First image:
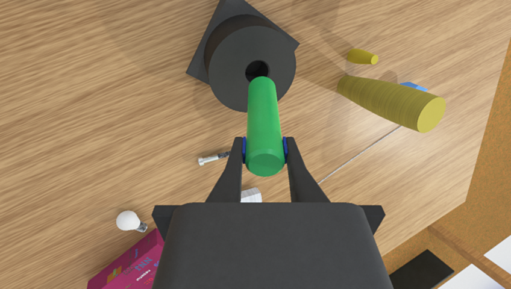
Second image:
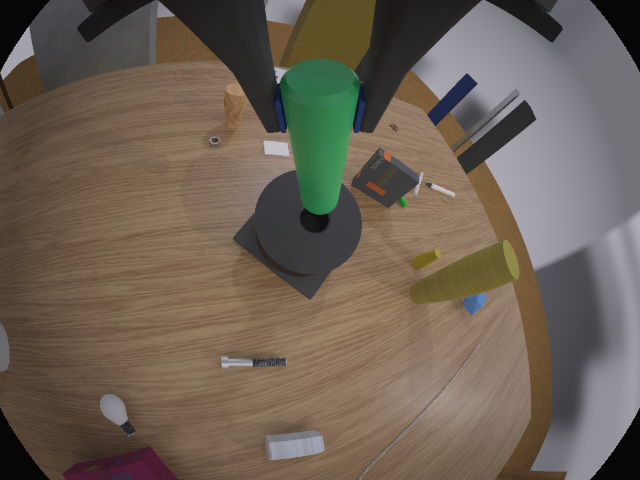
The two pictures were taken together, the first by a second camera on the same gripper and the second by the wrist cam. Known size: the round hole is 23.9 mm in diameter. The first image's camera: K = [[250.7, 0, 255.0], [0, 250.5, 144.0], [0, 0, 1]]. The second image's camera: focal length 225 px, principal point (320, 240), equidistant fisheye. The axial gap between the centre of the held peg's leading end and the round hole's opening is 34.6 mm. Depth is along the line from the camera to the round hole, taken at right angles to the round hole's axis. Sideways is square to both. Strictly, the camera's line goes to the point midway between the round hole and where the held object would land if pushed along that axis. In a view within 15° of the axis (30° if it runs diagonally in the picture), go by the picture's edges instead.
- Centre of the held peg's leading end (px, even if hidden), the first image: (261, 88)
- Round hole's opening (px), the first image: (257, 73)
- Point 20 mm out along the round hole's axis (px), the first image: (262, 82)
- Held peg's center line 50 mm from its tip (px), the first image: (263, 121)
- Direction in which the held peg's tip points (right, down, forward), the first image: [0.00, -0.65, 0.76]
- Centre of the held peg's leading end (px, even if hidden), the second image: (319, 198)
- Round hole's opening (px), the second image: (315, 217)
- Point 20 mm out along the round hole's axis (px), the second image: (321, 209)
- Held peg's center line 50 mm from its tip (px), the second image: (319, 156)
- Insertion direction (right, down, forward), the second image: [-0.26, 0.21, 0.94]
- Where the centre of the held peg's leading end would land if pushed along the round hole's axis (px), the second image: (308, 214)
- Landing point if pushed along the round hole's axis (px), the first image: (252, 71)
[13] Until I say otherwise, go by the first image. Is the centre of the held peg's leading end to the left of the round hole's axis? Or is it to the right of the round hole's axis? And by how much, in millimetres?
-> Left, 3.5 mm
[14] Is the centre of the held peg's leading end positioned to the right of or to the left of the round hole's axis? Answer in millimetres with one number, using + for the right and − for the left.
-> -3.5
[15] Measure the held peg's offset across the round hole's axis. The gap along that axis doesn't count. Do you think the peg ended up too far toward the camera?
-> Yes
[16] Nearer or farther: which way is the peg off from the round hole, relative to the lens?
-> Nearer
